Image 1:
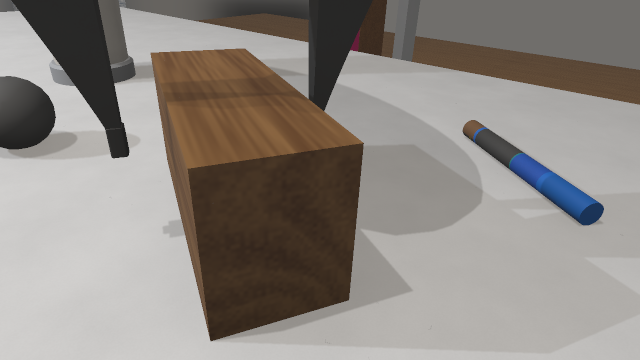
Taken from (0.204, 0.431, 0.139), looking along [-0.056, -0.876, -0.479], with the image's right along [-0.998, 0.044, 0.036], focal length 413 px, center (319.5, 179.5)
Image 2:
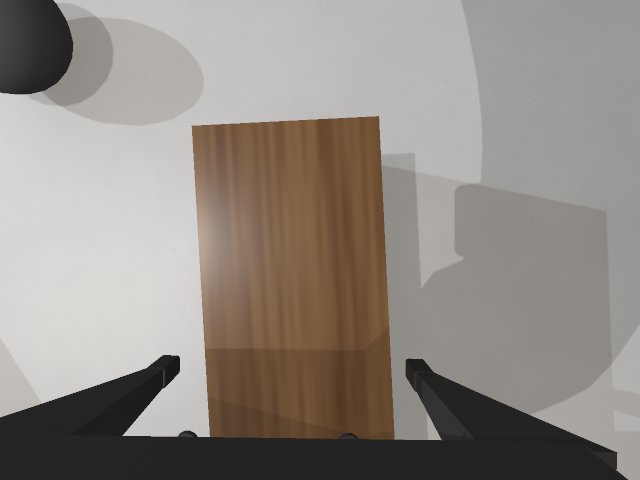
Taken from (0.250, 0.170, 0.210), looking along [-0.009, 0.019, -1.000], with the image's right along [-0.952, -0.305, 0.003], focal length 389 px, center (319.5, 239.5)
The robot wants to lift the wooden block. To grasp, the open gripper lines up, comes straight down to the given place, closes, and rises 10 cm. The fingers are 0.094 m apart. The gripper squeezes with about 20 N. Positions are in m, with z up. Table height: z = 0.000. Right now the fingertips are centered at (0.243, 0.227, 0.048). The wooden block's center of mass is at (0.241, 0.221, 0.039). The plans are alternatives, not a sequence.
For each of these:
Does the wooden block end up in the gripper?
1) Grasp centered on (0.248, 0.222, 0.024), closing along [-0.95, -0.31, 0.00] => Yes
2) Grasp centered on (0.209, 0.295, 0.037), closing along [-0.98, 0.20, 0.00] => No
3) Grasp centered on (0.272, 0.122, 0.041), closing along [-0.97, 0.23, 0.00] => No
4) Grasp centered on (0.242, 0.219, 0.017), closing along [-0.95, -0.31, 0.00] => Yes
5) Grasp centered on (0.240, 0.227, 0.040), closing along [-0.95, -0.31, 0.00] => Yes
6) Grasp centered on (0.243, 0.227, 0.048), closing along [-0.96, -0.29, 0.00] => Yes
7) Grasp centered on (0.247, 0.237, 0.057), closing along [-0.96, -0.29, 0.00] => Yes
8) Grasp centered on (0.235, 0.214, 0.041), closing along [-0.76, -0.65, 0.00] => Yes
